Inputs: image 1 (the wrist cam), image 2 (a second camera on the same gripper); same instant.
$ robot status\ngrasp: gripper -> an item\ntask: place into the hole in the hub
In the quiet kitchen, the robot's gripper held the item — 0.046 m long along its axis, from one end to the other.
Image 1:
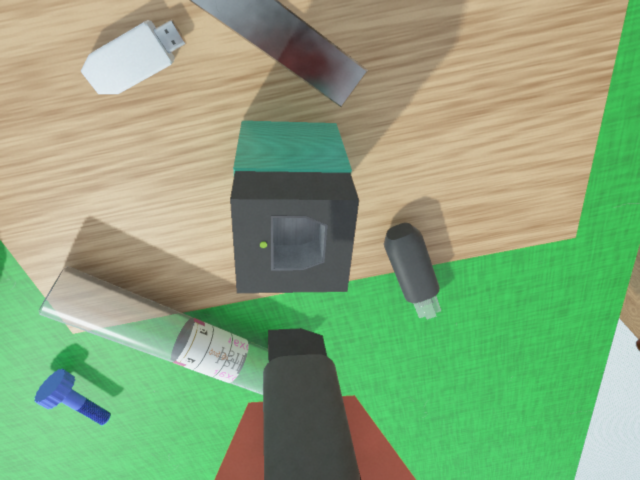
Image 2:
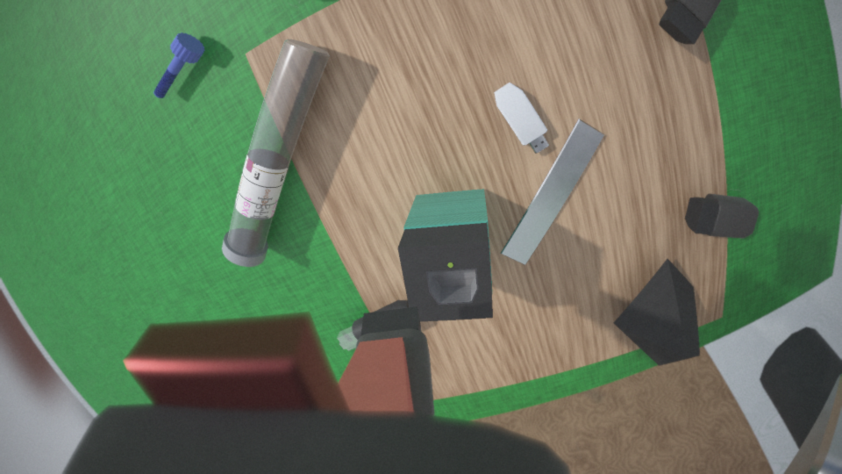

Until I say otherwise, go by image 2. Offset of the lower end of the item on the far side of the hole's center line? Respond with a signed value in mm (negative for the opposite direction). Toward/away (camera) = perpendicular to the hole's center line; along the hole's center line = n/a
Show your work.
Image 2: tip at (394, 326), hole at (453, 287)
Image 1: tip at (295, 354), hole at (298, 244)
Let g be the gap along the axis, d the offset away from image 2's camera, and s the offset to the right in image 2
s ≈ -18.5 mm
In image 2 it looks 14.8 mm out along the axis: 0.55 g + 0.83 d + 0.1 s = 14.8
In image 1 it looks -3.2 mm across the axis (right is positive): 0.93 d + 0.36 s = -3.2
Solving: g = 24.7 mm, d = 3.7 mm
=> 3.7
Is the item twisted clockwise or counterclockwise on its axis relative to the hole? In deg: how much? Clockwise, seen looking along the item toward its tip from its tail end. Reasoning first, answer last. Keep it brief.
Across its tip, its midline runs from (368, 329) to (420, 322)
Matched to the hole, that would run from (368, 329) to (420, 322)
So it's rolled about 0°
=> 0 degrees
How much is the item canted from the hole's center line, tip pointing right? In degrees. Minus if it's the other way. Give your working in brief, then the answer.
Tip at (394, 326)
10 mm back along its center line: (393, 345)
If it were straight, that would be at (388, 345)
The difference has a component of 4.9 px right
At about 3.14 px/mm, that's 4.9 / 3.14 = 1.6 mm
Its tail end leans asin(1.6 / 10) = 9° that way, so its tip points left
=> -9
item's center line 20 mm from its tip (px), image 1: (301, 415)
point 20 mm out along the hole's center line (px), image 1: (302, 290)
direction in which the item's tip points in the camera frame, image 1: [-0.13, -0.45, 0.89]
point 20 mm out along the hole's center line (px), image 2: (450, 319)
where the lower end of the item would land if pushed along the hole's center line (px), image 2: (405, 286)
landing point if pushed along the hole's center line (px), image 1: (292, 292)
